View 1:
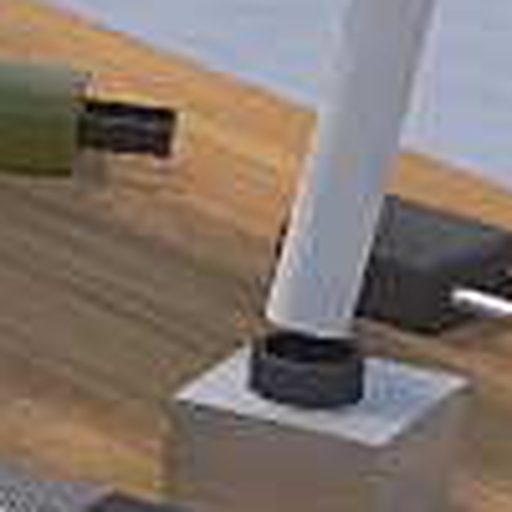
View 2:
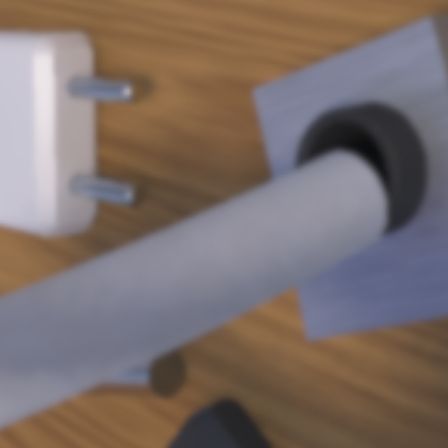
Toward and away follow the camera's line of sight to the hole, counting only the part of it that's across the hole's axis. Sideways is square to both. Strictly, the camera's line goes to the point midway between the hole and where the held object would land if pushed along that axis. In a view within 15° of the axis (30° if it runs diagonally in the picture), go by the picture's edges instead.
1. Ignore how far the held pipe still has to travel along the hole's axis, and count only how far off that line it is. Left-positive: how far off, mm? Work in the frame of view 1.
0.9 mm
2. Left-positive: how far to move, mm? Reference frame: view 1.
-0.9 mm
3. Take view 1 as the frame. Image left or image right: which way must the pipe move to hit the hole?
Image right
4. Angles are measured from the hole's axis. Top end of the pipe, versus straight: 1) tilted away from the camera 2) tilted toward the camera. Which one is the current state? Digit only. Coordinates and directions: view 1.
1
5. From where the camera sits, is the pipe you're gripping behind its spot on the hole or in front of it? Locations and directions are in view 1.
Behind
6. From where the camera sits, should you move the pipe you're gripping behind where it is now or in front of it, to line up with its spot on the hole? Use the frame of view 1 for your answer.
In front
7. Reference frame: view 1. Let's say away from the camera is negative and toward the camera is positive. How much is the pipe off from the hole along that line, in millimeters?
-3.8 mm
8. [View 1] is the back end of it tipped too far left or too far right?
right
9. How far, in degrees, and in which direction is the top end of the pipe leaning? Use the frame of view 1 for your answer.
8° to the right
